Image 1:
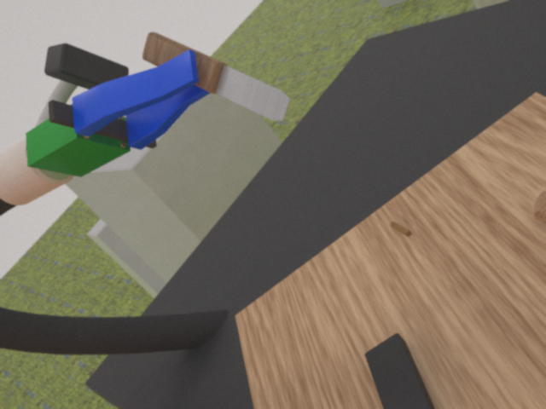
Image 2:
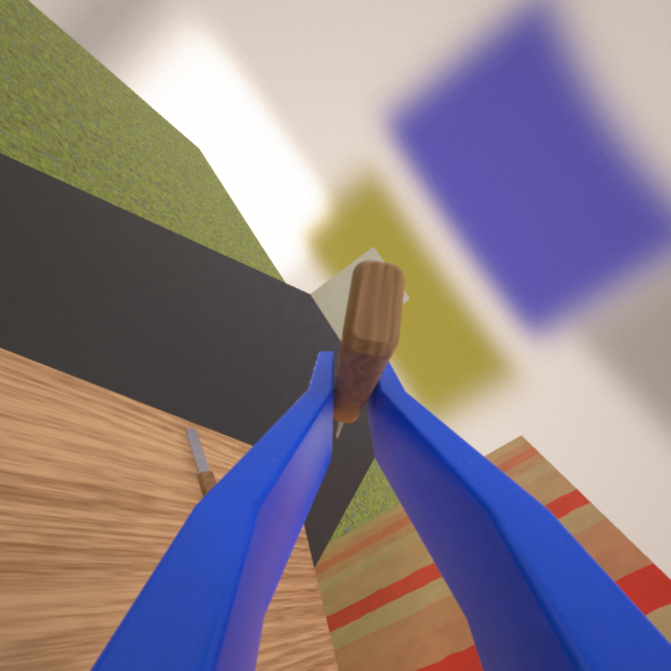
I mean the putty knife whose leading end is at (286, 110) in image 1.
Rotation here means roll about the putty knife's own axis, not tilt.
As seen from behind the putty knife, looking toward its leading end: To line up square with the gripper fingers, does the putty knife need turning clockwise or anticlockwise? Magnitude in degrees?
9° anticlockwise
